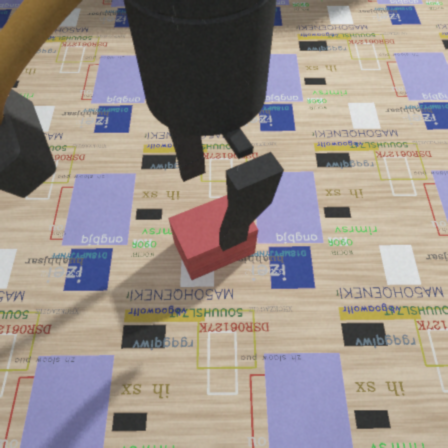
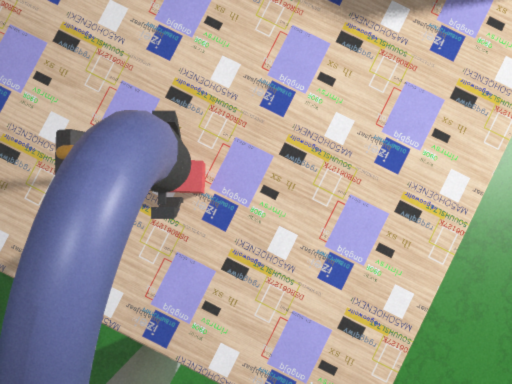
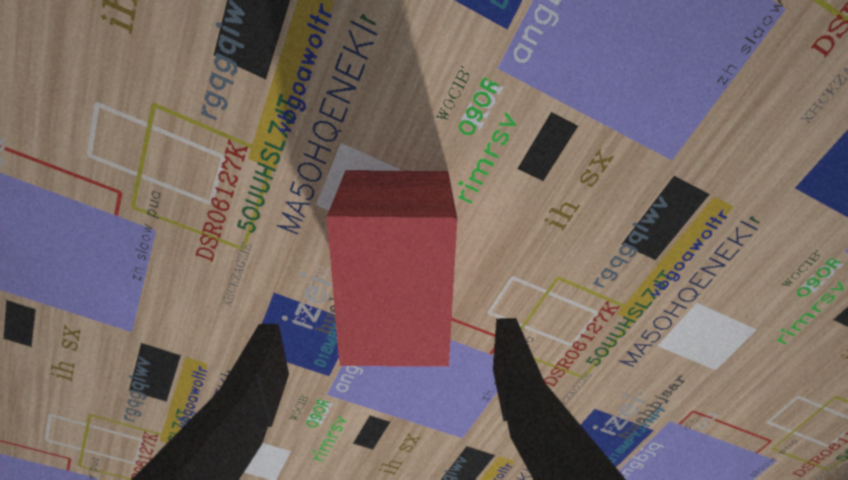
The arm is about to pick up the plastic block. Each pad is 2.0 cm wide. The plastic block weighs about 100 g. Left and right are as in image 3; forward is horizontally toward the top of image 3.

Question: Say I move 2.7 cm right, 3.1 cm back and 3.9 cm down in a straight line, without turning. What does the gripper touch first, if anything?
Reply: The plastic block
